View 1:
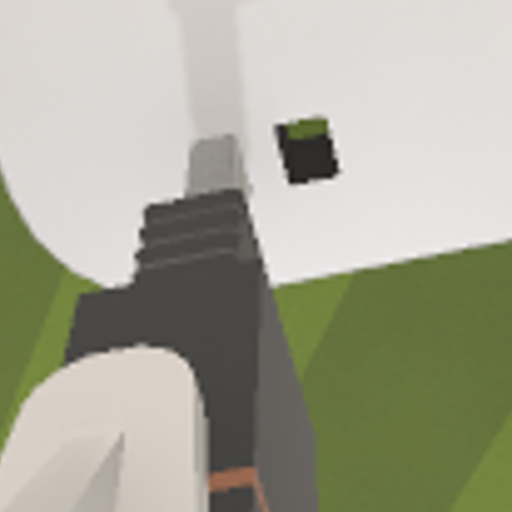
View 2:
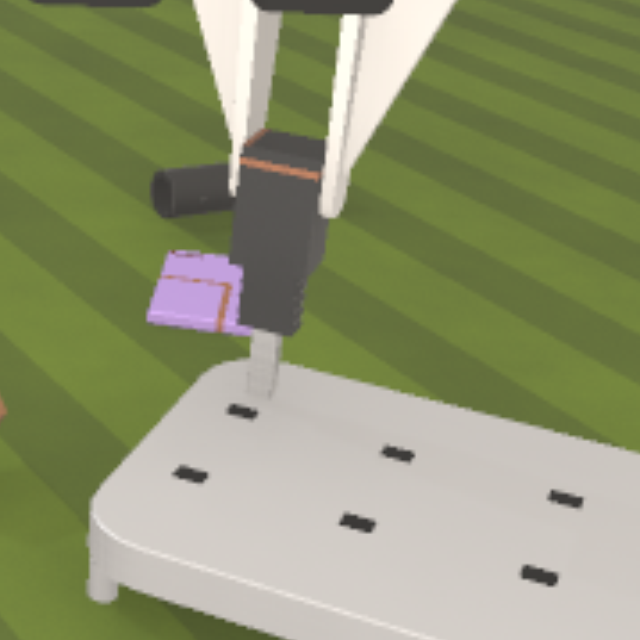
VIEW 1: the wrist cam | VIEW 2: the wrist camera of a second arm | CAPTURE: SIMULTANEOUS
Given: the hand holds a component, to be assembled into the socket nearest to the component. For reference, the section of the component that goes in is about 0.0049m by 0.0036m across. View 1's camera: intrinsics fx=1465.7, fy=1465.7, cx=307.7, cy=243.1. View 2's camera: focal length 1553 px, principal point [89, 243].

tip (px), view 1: [221, 163]
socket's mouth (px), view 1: [307, 151]
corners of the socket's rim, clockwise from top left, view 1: [272, 126], [325, 114], [341, 176], [289, 186]
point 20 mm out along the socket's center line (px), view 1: [308, 290]
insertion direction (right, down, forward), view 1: [0.00, -0.53, 0.85]
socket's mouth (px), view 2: [242, 411]
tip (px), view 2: [260, 393]
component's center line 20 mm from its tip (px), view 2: [272, 297]
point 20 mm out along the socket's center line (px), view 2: [253, 314]
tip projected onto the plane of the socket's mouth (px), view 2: [259, 398]
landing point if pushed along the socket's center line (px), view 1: [221, 156]

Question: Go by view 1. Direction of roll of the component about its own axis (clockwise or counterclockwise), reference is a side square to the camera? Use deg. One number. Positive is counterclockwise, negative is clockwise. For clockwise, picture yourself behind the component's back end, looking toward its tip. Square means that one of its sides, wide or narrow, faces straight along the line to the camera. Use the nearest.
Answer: 20

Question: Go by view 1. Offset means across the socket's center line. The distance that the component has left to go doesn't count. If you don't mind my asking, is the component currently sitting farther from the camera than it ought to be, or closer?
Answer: farther

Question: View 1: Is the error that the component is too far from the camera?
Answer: Yes

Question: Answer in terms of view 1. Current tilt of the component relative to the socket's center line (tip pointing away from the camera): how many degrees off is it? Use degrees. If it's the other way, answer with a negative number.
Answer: 0

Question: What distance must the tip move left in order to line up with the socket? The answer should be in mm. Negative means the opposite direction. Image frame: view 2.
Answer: 2.9

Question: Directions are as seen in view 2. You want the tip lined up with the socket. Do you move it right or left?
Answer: left
